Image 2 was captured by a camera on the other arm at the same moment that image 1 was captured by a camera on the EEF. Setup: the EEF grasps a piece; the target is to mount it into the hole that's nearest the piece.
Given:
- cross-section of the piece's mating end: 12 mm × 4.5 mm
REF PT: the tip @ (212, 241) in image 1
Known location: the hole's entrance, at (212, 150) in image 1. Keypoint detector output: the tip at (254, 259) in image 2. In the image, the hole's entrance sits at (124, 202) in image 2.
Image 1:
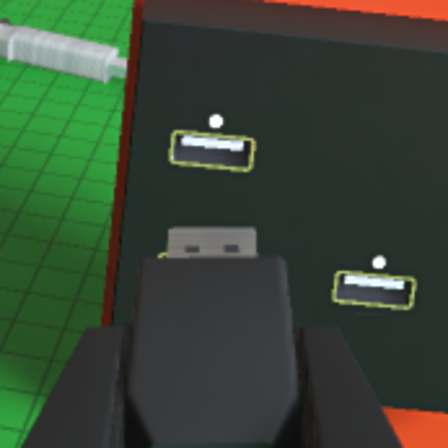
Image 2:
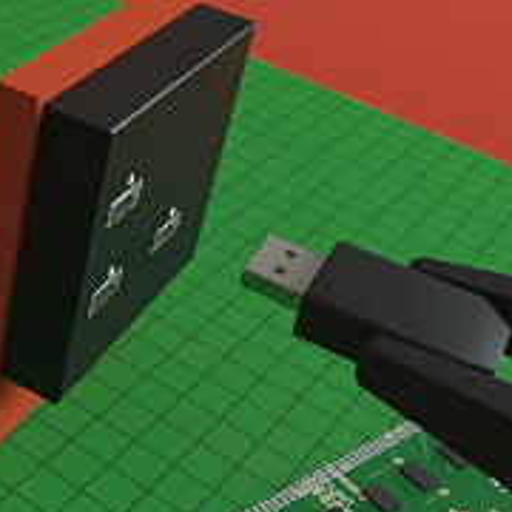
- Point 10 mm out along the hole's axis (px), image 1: (212, 181)
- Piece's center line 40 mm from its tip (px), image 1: (212, 440)
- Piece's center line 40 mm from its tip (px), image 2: (469, 352)
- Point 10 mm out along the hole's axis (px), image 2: (170, 222)
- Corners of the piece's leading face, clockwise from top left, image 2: (269, 233), (264, 251), (238, 286), (243, 267)
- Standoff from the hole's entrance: 27.2 mm
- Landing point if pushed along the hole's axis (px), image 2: (124, 203)
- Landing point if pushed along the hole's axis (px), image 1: (212, 151)
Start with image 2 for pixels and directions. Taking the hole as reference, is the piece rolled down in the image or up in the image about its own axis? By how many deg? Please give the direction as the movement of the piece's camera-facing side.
Down, 7°
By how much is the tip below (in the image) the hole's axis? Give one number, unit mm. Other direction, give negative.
0.1
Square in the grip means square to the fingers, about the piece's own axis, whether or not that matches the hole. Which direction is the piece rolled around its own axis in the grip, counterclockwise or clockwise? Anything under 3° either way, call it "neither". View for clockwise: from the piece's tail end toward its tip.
neither
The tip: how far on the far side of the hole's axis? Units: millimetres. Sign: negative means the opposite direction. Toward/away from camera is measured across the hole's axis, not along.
0.1
